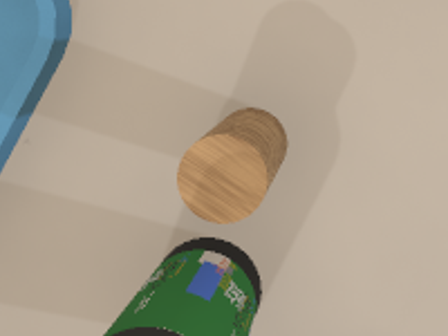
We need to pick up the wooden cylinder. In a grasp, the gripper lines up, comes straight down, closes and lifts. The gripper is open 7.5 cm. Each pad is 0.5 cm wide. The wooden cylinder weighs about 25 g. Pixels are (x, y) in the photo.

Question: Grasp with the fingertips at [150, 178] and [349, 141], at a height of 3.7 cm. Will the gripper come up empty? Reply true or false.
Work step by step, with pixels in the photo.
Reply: Way in: clear.
The fingers overlap it by 2.1 cm from their tips.
Width at the pads: 3.0 cm
Once gripped, the pads press on it head-on.
Weight: about 25 g
Center of mass: [238, 159], 0.1 cm horizontally from the middle of where it's gripped
The pads can hold that.
Answer: false
